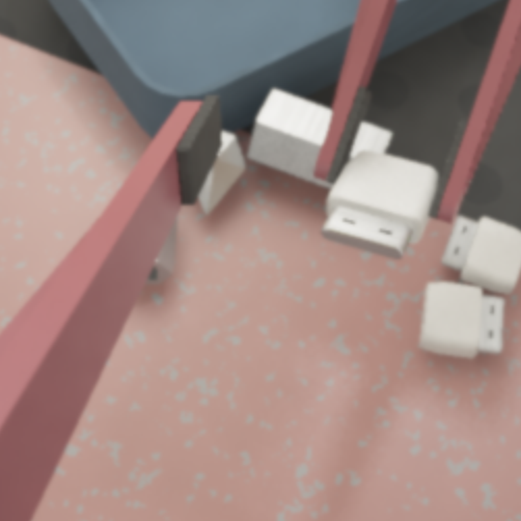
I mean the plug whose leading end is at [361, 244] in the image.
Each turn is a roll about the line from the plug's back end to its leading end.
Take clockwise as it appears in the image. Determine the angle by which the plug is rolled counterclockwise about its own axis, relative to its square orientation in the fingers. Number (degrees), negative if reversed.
+5

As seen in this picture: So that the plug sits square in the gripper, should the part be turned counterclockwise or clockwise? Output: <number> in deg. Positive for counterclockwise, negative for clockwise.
-5
